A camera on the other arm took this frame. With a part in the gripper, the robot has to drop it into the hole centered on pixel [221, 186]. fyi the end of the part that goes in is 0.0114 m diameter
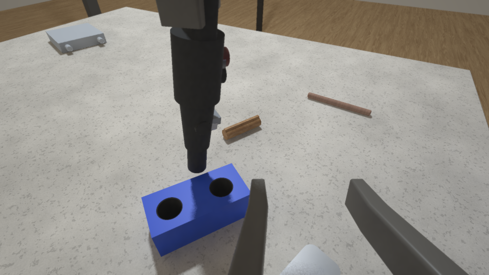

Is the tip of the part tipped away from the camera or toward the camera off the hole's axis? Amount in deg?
Toward, 1 degree
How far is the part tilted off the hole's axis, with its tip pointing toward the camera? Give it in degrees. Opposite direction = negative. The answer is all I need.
1
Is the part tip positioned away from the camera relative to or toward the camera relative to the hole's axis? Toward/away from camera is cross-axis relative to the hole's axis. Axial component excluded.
Away
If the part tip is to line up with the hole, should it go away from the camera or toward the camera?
Toward
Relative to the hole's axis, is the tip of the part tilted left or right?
Left
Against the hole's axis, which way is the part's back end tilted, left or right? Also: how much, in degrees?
Right, 7 degrees
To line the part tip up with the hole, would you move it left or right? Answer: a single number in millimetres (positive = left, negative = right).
-12.6
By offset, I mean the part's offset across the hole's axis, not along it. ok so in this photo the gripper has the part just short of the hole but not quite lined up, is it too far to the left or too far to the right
too far to the left
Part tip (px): (197, 166)
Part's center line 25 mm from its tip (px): (197, 135)
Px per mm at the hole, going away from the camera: 1.4
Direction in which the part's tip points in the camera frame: [-0.12, 0.77, 0.62]
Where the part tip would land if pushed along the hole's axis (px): (197, 169)
